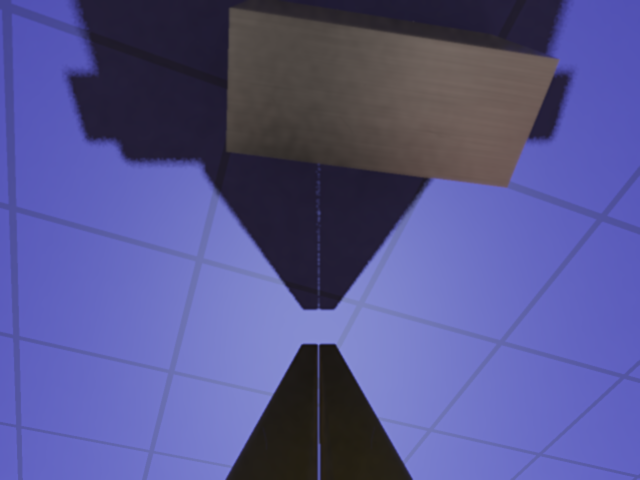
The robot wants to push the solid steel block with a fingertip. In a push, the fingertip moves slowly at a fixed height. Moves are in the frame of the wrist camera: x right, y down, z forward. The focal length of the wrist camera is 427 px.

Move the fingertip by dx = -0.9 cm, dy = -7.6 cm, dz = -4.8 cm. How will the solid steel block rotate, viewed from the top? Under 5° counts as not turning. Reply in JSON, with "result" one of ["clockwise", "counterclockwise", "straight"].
{"result": "clockwise"}

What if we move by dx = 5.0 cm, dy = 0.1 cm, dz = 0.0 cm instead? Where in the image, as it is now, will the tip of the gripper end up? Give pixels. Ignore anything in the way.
[473, 354]

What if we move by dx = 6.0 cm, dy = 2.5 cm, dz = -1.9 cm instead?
[532, 460]

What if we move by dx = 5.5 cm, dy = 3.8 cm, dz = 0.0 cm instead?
[490, 468]

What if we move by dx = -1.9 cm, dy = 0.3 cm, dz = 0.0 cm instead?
[258, 361]

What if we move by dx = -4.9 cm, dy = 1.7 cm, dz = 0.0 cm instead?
[167, 405]

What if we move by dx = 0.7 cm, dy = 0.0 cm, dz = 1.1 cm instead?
[338, 344]
